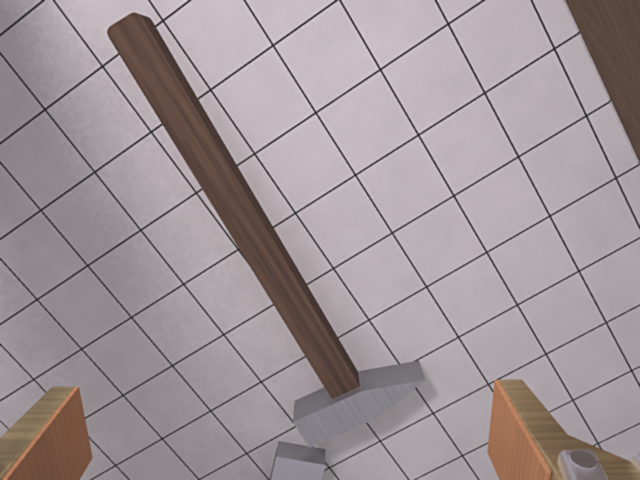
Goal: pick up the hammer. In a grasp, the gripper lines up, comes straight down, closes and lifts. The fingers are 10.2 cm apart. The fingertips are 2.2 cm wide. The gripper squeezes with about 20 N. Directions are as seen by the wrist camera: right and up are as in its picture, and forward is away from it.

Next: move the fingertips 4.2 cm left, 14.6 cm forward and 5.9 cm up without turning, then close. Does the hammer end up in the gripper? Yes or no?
No

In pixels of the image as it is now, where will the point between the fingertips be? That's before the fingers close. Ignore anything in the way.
[227, 214]

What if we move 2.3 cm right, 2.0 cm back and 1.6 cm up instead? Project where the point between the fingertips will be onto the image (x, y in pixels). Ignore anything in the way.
[388, 378]

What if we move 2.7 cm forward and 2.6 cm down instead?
[293, 472]

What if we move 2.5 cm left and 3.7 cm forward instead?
[218, 379]

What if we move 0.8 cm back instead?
[285, 432]

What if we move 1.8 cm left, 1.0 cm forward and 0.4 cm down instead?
[225, 421]

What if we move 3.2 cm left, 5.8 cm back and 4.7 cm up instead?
[31, 229]

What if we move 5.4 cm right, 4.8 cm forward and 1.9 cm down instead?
[453, 426]

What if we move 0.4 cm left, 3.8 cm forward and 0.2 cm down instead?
[282, 385]
